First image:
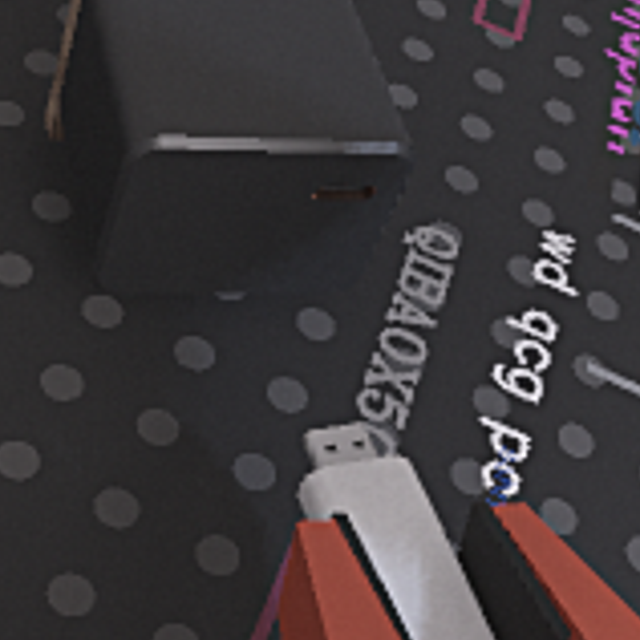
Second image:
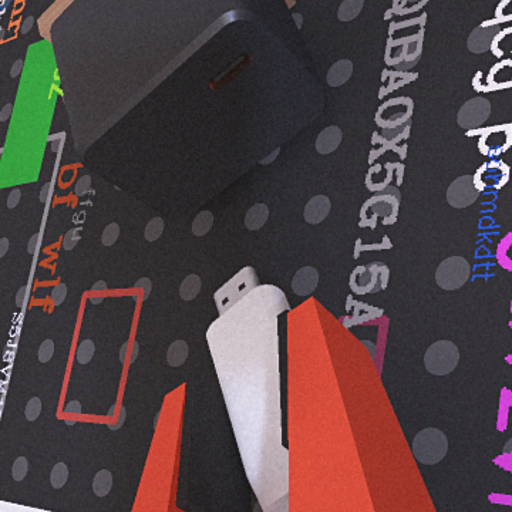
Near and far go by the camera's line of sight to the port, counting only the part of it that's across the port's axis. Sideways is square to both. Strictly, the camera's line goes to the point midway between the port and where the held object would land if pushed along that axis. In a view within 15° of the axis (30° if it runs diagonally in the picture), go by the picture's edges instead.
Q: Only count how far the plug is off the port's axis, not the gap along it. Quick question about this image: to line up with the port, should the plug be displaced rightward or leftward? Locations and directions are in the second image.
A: It should be displaced rightward.
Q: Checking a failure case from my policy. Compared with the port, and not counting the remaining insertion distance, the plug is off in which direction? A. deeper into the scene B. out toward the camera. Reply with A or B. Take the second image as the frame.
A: A
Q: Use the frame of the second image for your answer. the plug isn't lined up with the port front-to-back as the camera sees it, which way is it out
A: back, away from the camera
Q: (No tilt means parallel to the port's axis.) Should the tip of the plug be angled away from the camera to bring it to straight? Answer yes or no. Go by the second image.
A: no
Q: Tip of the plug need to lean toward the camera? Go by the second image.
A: Yes
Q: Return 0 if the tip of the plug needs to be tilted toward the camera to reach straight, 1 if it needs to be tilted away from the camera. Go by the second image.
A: 0
